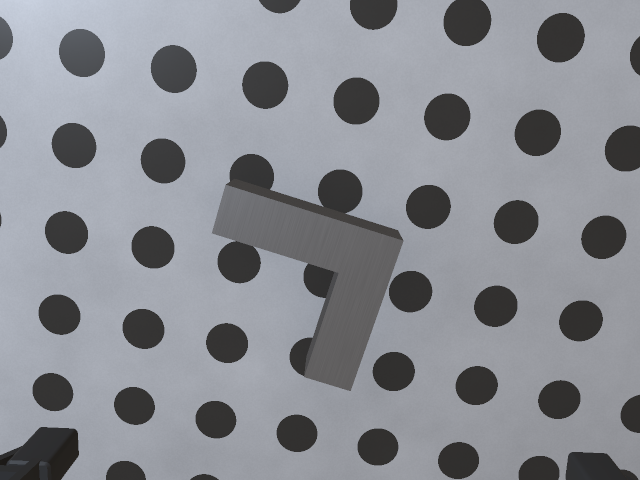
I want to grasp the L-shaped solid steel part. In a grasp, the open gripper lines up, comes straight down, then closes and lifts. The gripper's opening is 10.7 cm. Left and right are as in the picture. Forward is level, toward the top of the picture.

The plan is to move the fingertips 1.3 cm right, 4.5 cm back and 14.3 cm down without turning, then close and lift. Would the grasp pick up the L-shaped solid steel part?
No
